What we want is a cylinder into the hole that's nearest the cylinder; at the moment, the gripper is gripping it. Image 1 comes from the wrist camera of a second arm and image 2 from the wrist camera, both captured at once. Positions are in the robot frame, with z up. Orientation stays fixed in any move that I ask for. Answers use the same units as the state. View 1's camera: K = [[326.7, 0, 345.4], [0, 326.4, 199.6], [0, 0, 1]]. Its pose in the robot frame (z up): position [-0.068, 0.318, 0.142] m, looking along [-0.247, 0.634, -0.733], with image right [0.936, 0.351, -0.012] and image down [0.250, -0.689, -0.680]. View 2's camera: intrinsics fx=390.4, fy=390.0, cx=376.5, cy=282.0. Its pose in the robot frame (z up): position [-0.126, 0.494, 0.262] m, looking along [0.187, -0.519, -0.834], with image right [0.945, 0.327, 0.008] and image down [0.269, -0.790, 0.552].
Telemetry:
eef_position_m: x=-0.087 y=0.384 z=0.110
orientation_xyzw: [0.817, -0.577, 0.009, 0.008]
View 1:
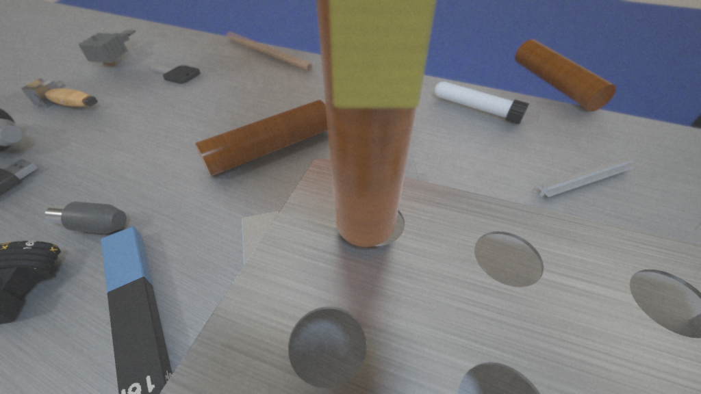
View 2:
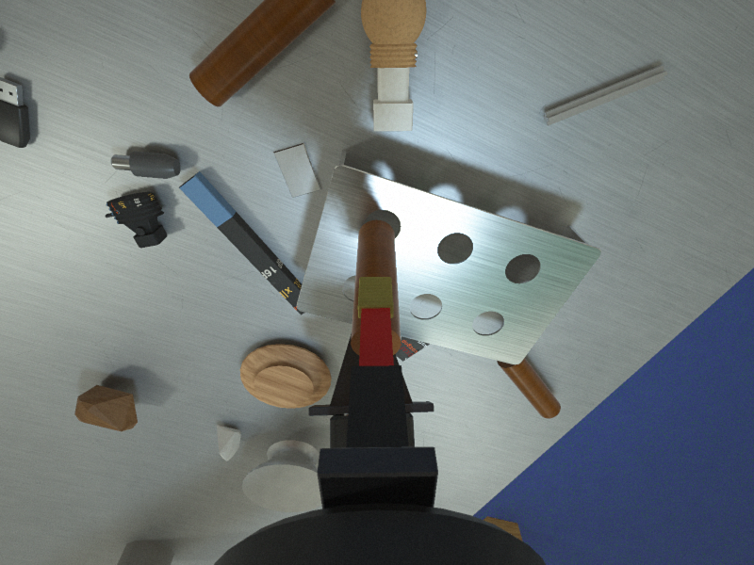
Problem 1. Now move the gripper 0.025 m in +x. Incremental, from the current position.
x=0.025 y=0.000 z=0.000

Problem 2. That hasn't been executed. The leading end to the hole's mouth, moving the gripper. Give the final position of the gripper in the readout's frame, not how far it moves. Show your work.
Now at x=-0.087 y=0.384 z=0.110
Move by x=0.002 y=0.005 z=-0.005
x: -0.087 + 0.002 = -0.085
y: 0.384 + 0.005 = 0.389
z: 0.110 - 0.005 = 0.105
=> x=-0.085 y=0.389 z=0.105
